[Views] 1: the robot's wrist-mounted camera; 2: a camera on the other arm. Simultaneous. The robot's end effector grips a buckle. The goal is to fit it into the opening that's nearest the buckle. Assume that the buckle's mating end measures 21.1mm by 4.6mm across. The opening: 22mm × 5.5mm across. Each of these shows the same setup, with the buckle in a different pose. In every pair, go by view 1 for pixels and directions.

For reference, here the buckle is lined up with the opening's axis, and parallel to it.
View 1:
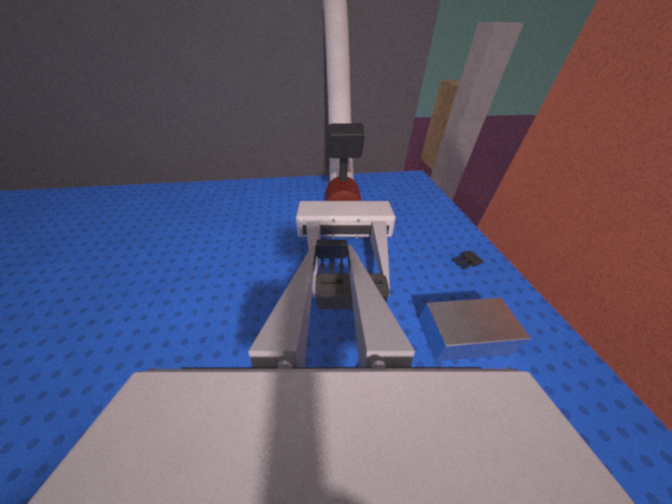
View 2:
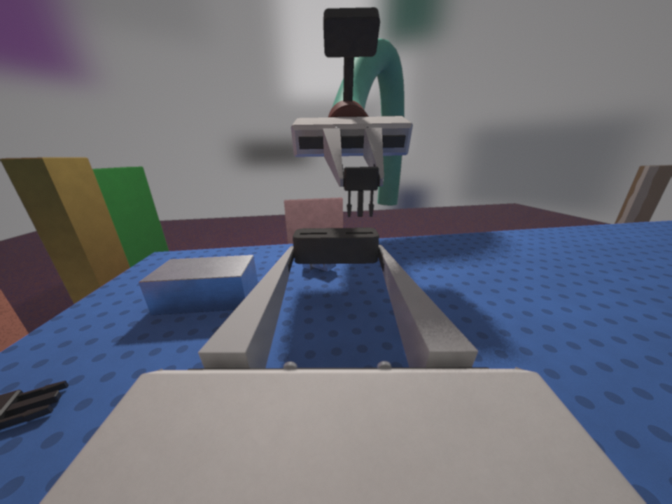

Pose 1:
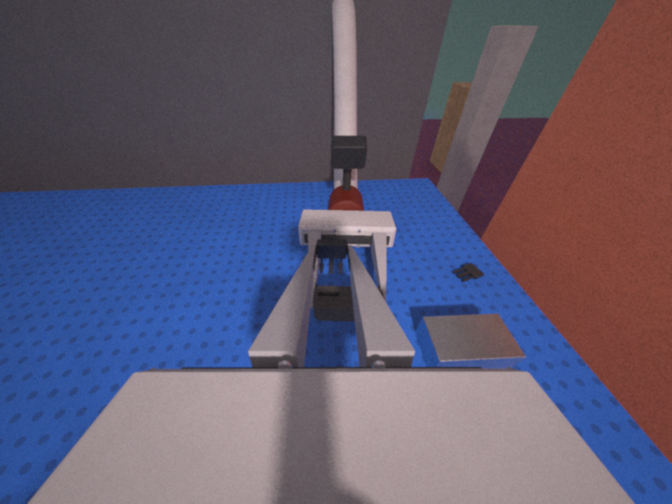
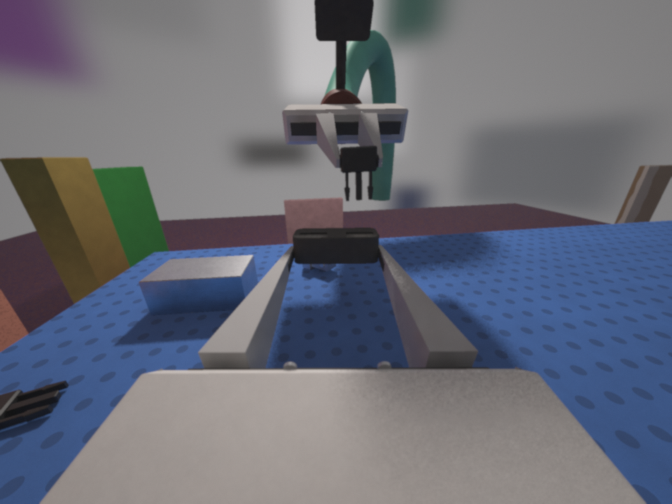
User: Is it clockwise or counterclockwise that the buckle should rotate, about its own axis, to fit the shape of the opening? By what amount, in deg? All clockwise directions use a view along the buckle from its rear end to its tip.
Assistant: 2° clockwise
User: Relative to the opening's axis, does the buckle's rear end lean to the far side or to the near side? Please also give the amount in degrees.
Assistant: 0°
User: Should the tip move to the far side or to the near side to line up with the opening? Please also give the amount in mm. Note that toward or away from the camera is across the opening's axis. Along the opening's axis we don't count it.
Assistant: 4.3 mm to the near side
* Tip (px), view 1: (330, 272)
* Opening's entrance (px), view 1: (329, 293)

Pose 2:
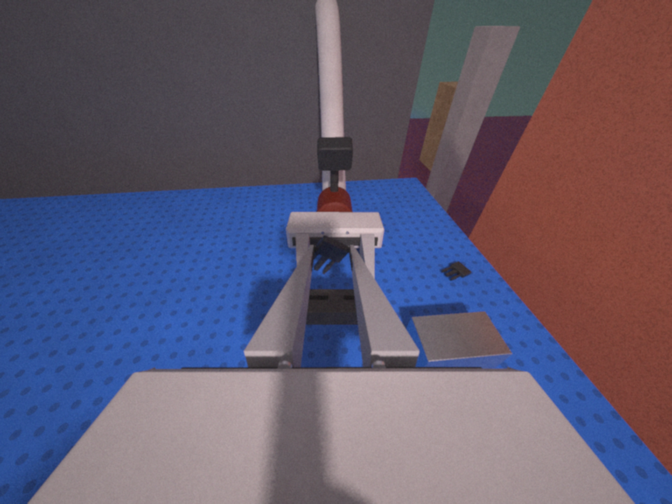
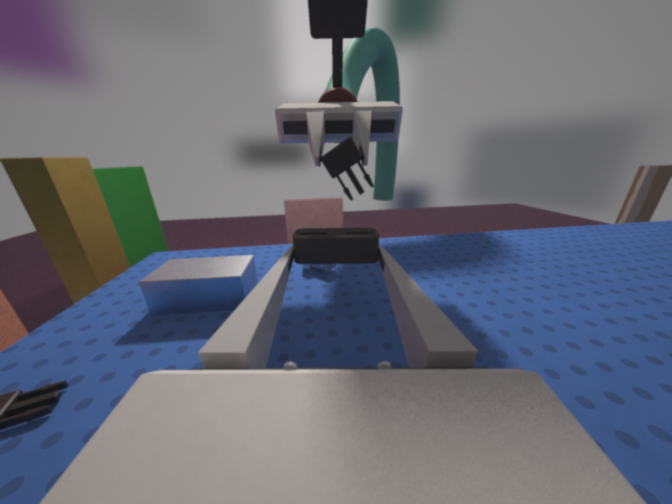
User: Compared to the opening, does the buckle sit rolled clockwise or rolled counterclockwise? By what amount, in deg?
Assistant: 0°
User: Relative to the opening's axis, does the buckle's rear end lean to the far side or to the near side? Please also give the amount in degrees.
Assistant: 4° to the near side
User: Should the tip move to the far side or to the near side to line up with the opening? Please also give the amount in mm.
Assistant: 7.9 mm to the near side
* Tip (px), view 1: (315, 268)
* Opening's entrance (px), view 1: (316, 297)
